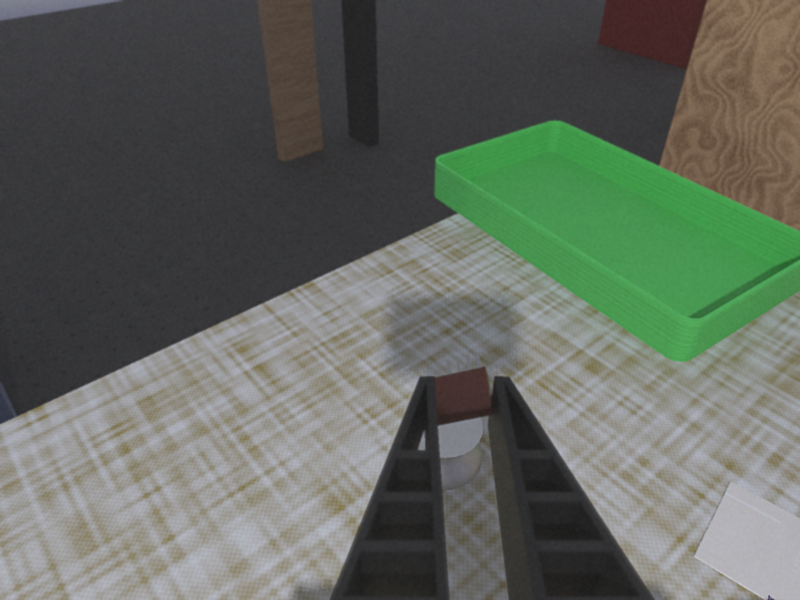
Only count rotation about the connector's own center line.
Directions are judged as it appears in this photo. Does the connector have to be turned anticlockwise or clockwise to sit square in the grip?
Clockwise
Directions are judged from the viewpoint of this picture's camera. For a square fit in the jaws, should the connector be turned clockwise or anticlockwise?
Clockwise
